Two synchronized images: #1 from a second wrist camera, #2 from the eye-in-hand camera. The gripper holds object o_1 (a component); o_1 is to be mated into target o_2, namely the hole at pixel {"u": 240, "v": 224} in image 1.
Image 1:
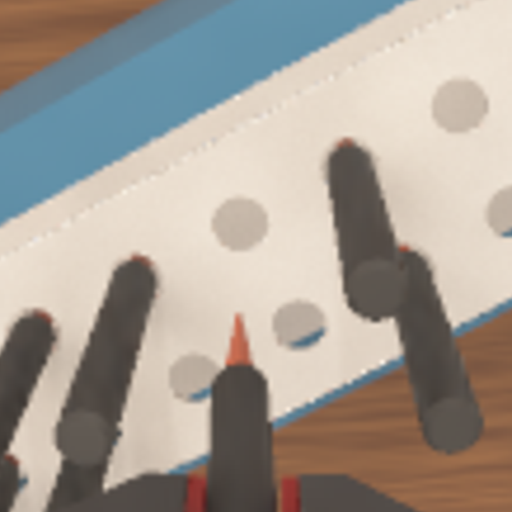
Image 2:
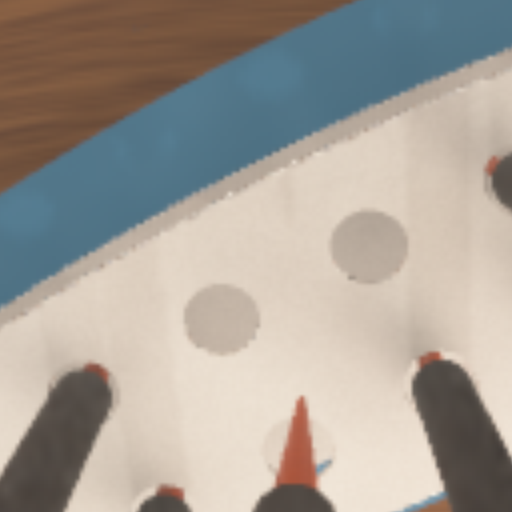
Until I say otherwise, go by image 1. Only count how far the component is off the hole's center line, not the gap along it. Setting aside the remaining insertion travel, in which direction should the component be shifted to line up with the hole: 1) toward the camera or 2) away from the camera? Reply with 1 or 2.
1
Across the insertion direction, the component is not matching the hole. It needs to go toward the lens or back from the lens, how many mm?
Toward the lens, 11.7 mm.
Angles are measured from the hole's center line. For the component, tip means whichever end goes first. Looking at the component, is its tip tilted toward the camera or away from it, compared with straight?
away
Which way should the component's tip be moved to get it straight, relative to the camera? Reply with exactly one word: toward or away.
toward
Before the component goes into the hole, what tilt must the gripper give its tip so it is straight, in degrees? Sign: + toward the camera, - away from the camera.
+3°
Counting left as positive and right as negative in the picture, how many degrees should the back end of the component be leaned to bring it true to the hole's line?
2°
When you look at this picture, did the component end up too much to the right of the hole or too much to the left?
right
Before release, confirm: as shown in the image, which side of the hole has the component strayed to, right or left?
Right
